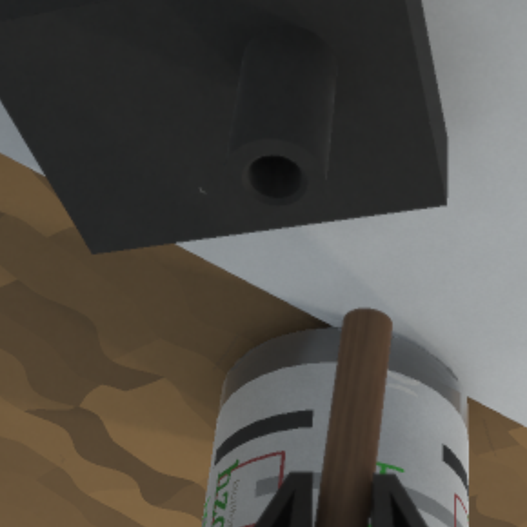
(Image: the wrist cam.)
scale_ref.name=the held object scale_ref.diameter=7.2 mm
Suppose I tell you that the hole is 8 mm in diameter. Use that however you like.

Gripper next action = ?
Swing the held object's tail end 3 deg right and 7 deg to the near side, pivoting on its leading end. Move the held object 15 mm left and 9 mm to the near side. Then guide it straight in.
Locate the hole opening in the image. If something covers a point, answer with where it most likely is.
[274, 180]
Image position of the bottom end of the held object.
[367, 322]
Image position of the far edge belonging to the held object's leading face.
[365, 336]
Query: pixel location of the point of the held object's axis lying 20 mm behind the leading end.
[352, 444]
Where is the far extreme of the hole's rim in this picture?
[273, 201]
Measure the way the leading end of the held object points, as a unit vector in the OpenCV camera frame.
[0.12, -0.90, 0.41]
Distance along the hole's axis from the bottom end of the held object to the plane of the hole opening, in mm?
18 mm
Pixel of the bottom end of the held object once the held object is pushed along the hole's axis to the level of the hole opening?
[373, 234]
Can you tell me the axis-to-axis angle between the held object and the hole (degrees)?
7
